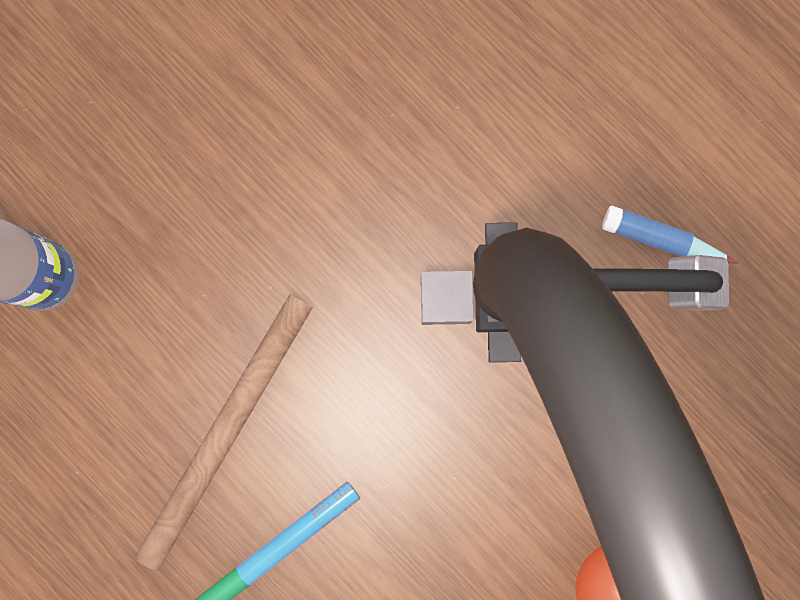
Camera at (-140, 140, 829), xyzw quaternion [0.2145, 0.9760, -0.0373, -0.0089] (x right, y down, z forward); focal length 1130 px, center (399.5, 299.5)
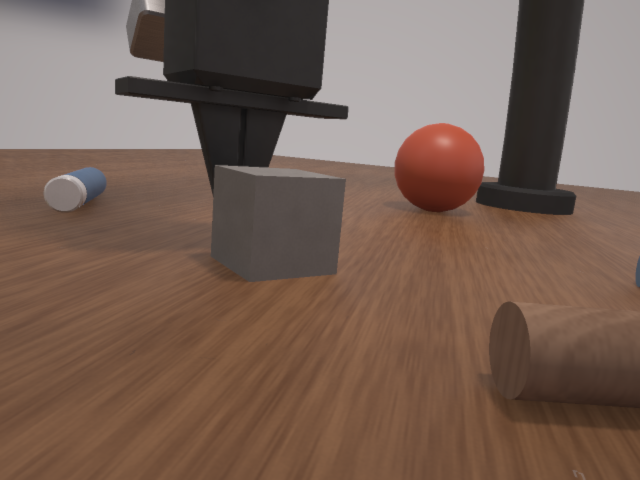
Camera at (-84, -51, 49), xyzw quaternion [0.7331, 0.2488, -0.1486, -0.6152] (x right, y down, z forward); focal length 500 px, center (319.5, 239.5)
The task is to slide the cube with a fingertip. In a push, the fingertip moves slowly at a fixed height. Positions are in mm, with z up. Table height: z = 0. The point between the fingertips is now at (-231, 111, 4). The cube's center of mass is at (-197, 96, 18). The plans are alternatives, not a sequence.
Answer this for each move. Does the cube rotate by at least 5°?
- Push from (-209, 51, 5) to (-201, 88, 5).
No
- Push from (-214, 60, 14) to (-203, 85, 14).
No
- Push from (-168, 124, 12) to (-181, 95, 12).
Yes
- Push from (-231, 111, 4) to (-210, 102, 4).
No
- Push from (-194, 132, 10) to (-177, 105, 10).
Yes
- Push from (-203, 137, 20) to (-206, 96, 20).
Yes
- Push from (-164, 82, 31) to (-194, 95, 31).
No
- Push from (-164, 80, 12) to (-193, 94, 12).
No
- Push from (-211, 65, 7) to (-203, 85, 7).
No
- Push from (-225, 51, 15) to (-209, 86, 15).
Yes
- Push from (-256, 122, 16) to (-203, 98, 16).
No
